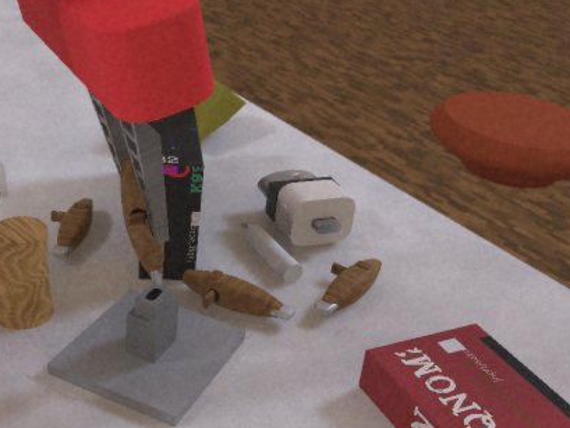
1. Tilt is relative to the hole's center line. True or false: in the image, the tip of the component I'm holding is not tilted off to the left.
True
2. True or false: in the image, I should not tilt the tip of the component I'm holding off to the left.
False
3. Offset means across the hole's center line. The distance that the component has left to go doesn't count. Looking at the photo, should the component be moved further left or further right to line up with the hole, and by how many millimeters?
Further left, 2 mm
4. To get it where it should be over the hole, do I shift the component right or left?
left
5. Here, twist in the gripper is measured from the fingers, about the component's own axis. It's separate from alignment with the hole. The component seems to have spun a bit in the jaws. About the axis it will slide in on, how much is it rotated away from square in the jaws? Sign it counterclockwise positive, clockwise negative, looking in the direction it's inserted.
-26°
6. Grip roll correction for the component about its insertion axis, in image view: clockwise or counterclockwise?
counterclockwise
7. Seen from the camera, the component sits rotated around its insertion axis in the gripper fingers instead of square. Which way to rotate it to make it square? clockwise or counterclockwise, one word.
counterclockwise
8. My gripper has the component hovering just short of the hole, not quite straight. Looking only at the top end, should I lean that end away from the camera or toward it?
Away from the camera.
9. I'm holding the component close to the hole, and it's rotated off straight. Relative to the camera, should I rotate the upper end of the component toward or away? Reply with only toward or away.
away
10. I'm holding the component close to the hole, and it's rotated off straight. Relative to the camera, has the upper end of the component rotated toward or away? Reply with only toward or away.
toward
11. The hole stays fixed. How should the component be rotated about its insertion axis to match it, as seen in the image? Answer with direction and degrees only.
clockwise 27 degrees
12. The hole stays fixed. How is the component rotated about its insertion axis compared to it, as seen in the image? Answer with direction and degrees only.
counterclockwise 27 degrees
